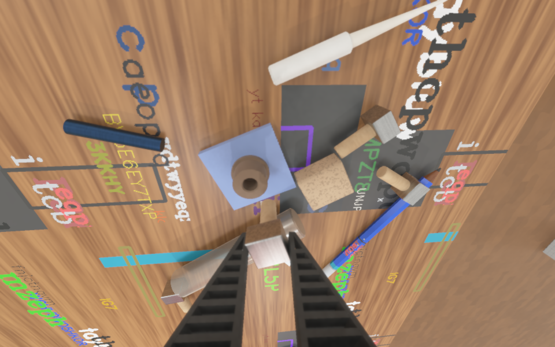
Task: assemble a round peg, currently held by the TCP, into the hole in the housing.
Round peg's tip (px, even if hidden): (268, 204)
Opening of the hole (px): (250, 185)
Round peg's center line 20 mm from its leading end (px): (268, 227)
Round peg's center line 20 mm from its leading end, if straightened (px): (270, 228)
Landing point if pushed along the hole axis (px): (267, 196)
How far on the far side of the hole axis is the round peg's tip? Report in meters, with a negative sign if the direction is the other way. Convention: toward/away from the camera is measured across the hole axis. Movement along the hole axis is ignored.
0.0094
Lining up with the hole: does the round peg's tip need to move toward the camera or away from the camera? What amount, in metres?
Toward, 0.0094 m
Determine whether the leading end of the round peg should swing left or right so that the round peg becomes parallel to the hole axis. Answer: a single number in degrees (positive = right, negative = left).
-3
